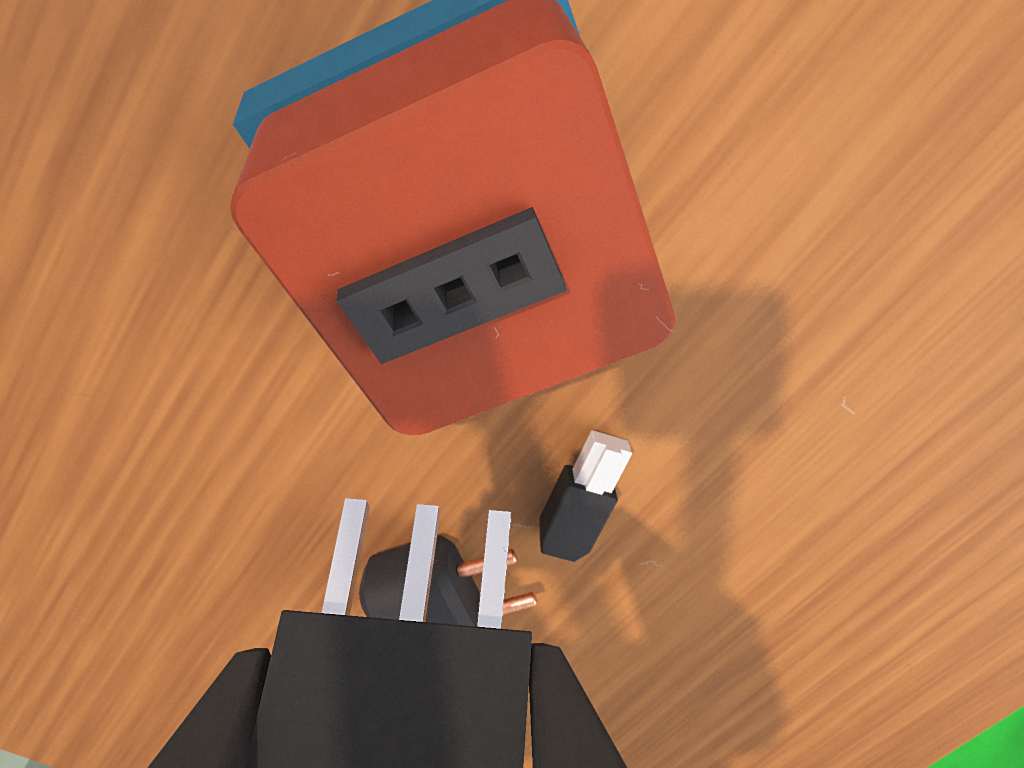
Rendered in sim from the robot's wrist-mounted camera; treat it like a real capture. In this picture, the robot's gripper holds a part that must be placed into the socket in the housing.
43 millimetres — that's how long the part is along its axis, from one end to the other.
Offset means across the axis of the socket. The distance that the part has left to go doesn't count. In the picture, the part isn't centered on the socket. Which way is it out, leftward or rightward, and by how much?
Leftward, 6.8 mm
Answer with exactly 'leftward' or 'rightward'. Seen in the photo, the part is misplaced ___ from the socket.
leftward
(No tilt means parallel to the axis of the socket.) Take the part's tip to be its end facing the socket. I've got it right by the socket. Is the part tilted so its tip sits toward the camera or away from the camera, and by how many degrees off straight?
Tip toward the camera, 19°
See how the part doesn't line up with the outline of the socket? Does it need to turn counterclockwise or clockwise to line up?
counterclockwise
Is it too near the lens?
No
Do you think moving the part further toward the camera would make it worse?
No
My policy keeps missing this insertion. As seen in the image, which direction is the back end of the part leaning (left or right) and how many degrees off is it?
Left, 10 degrees
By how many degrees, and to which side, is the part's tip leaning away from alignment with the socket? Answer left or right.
10 degrees, right
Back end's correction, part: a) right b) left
a
